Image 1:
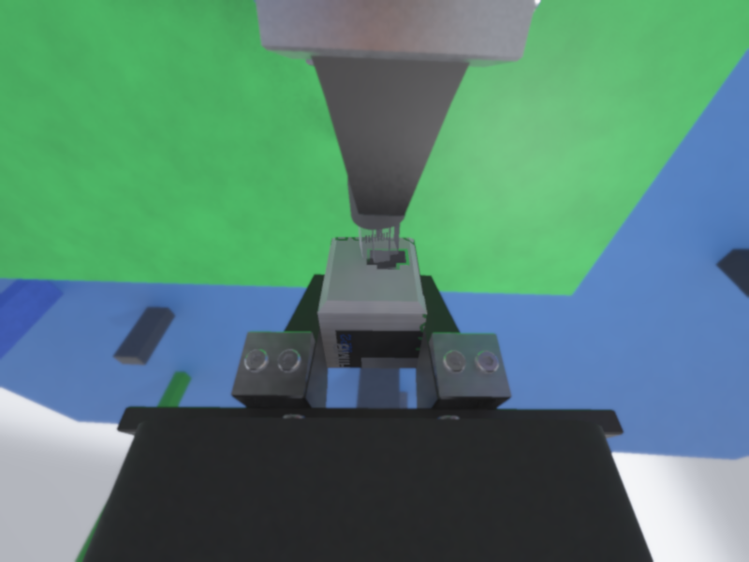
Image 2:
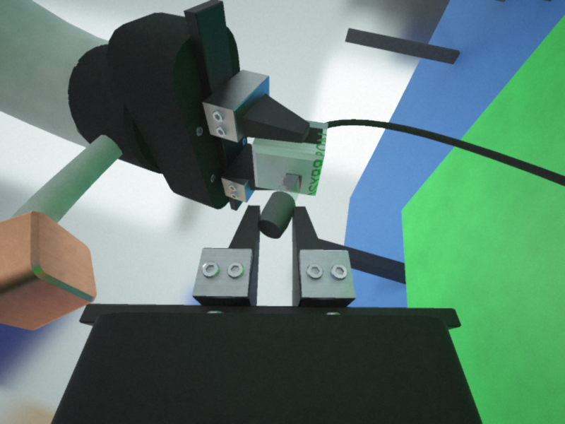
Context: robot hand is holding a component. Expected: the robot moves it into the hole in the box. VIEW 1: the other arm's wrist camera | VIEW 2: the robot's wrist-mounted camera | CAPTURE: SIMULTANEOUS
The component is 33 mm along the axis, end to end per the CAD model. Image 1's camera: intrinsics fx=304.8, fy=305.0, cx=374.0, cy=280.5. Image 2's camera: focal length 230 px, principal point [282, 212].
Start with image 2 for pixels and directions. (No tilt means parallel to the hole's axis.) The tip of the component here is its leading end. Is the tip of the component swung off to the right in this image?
Yes.

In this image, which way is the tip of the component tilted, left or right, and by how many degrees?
Right, 12 degrees

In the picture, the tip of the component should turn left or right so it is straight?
left

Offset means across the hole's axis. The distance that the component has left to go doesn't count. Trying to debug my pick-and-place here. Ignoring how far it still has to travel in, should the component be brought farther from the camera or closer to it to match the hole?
Farther

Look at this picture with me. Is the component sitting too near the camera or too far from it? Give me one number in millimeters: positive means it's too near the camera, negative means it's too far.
+3.1 mm

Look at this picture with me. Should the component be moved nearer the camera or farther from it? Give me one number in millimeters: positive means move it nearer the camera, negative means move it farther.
-3.1 mm

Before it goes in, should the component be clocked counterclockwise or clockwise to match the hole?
clockwise
